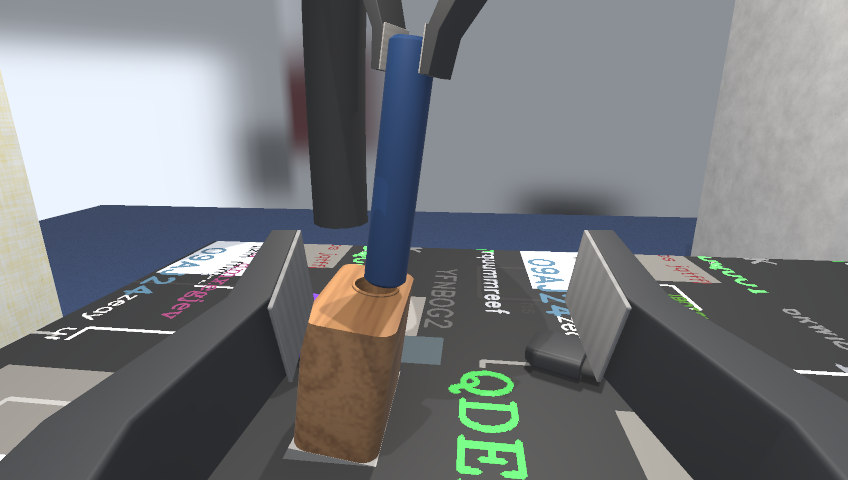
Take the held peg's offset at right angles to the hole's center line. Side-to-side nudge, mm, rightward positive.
-4.0 mm
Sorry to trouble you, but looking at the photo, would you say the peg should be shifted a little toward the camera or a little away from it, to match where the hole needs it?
away
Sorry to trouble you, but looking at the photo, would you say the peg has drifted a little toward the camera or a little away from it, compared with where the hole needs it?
toward
